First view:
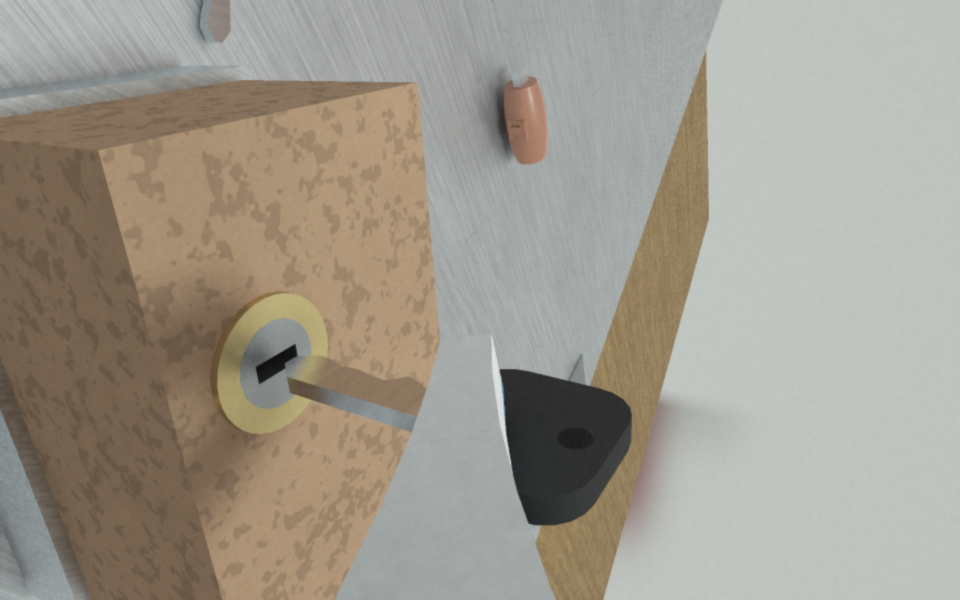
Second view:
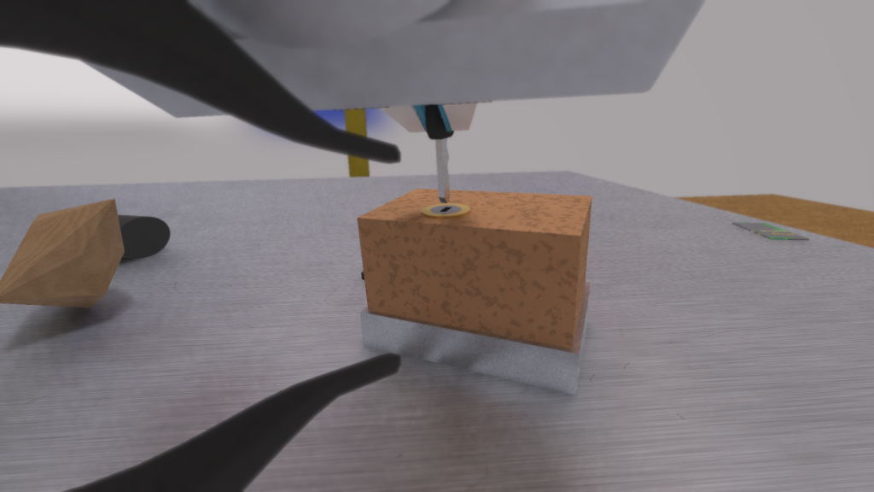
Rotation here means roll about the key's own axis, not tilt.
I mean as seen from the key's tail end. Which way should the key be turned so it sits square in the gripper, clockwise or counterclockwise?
counterclockwise
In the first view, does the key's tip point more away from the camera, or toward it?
away
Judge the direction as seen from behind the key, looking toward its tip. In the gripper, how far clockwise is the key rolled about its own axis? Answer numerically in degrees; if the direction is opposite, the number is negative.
13
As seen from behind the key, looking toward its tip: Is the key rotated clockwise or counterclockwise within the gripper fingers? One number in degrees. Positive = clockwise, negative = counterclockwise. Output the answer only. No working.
13
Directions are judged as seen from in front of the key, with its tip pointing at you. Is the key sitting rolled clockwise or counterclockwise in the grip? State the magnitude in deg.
13° counterclockwise
